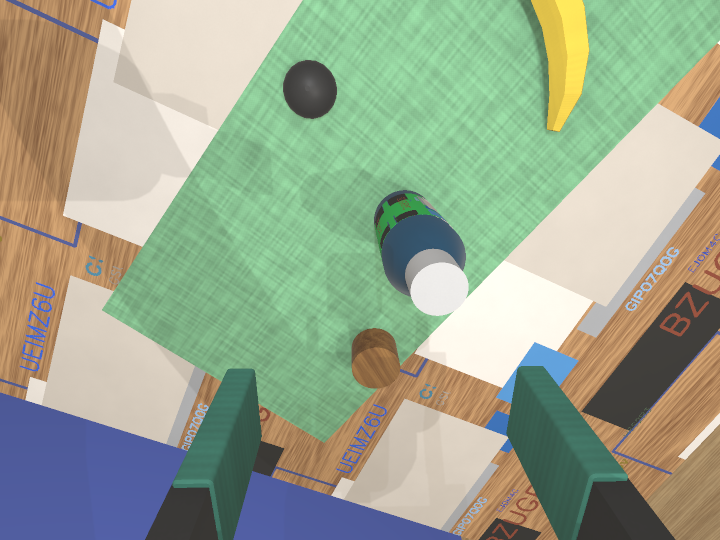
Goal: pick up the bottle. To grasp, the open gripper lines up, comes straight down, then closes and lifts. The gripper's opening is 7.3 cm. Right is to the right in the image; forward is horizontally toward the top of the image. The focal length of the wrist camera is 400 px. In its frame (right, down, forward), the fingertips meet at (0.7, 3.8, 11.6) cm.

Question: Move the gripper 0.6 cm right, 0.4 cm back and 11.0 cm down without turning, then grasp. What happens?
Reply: A finger hits the bottle on the way in.

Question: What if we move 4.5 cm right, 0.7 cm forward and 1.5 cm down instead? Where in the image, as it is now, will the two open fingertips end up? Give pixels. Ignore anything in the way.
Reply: (408, 351) and (633, 349)

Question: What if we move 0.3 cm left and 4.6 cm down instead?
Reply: (277, 325) and (461, 324)

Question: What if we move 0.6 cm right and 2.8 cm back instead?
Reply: (284, 476) and (516, 472)

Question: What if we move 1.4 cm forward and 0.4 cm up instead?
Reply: (251, 370) and (523, 367)

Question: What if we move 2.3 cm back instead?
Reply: (265, 464) and (500, 461)

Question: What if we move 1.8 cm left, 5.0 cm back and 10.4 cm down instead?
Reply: (274, 353) and (401, 353)

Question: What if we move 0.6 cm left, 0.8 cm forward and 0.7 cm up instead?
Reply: (226, 396) and (501, 394)

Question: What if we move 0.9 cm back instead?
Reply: (261, 428) and (506, 425)
